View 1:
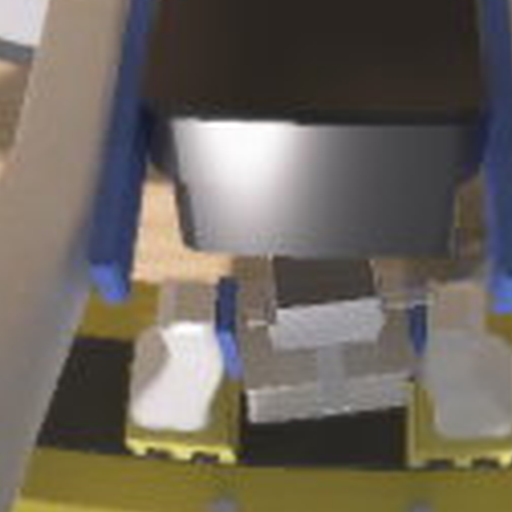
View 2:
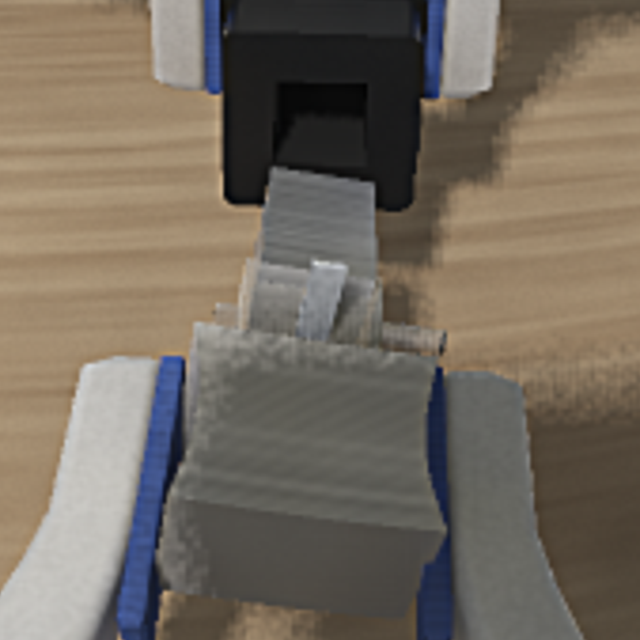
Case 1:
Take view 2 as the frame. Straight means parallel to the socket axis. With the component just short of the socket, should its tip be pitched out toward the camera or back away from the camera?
Back away from the camera

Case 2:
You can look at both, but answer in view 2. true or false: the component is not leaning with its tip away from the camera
true

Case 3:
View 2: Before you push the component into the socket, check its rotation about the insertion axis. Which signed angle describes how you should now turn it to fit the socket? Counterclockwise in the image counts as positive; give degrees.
+9°

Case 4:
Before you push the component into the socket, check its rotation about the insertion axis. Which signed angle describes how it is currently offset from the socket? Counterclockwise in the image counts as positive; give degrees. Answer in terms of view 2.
-9°

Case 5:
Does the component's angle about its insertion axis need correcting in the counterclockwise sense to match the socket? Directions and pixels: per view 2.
Yes.

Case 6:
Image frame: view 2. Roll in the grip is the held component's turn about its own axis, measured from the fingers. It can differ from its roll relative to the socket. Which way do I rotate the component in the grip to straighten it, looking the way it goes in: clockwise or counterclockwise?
counterclockwise
